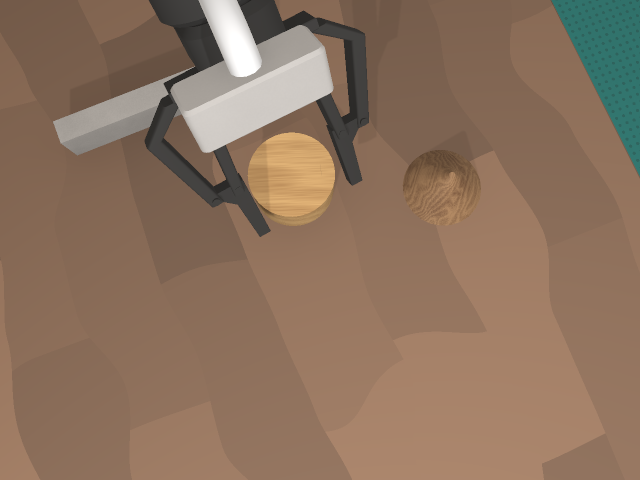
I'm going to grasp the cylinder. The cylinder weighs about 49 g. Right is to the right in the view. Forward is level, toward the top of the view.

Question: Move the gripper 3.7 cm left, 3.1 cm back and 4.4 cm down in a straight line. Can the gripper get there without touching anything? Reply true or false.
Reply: false
